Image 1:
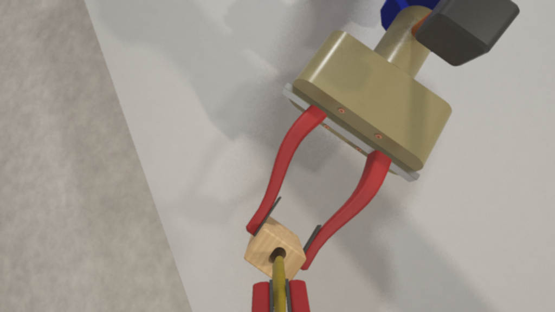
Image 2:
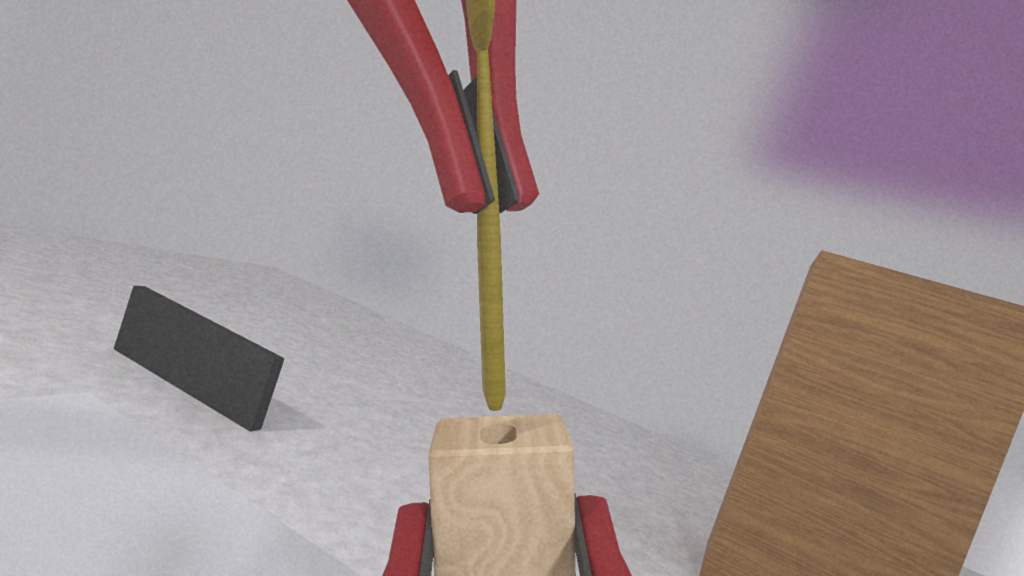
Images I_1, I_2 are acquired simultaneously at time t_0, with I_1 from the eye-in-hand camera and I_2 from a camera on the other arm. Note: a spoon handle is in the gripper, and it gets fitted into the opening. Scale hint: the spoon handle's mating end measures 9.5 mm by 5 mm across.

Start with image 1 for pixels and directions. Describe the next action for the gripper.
Roll the spoon handle 10.1° clockwise, as seen from its back end. Then push it straight in.
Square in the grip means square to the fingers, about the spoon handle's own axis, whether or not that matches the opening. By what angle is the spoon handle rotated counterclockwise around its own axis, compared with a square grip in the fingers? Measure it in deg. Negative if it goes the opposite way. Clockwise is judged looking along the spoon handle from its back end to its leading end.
-28.2
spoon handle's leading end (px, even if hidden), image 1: (277, 261)
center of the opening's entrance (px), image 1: (277, 256)
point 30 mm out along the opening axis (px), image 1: (278, 272)
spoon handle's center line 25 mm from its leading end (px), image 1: (278, 275)
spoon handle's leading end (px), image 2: (494, 407)
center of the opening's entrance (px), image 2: (498, 433)
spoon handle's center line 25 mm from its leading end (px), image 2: (491, 308)
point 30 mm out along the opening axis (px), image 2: (494, 314)
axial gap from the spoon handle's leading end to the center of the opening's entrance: 7 mm
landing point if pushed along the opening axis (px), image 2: (495, 432)
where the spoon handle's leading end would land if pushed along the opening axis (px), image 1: (277, 258)
